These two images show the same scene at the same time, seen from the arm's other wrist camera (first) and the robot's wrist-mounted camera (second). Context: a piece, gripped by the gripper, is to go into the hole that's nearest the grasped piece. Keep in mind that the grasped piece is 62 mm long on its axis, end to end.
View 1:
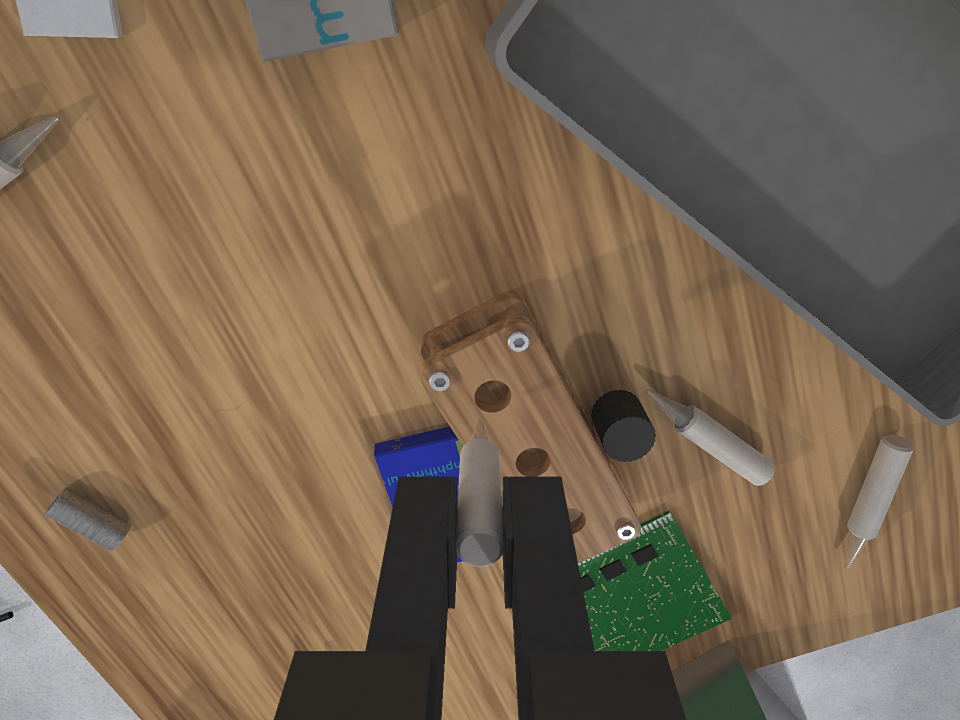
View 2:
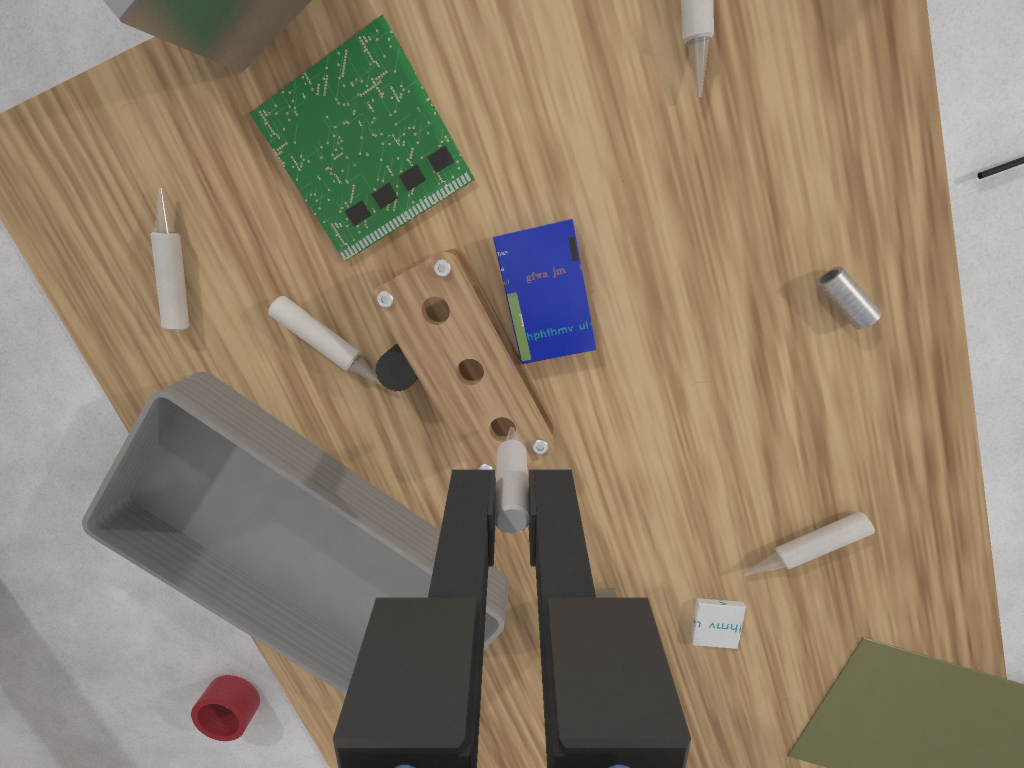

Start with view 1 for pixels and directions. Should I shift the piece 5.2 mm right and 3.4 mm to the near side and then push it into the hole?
No. Swing the piece's back end 3.8° right and 5.1° to the far side, pivoting on its tip. Then make that move, and push it straight in.

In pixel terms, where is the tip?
x=480, y=422

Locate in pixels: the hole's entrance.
x=492, y=396

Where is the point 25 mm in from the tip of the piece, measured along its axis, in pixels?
x=480, y=465

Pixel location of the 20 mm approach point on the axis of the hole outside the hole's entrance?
x=499, y=431

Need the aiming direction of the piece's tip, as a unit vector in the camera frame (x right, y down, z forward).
[0.00, -0.39, 0.92]

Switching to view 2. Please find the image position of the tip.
x=511, y=428

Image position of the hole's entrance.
x=502, y=429

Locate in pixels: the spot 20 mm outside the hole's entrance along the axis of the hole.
x=497, y=449

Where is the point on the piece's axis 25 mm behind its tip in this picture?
x=511, y=459

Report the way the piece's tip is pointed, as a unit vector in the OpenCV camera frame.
[0.00, -0.39, 0.92]

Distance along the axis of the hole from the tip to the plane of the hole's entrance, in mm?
8.0 mm

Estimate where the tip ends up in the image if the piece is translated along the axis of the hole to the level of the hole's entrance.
x=513, y=421

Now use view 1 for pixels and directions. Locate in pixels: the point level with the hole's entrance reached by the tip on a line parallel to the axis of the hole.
x=477, y=408
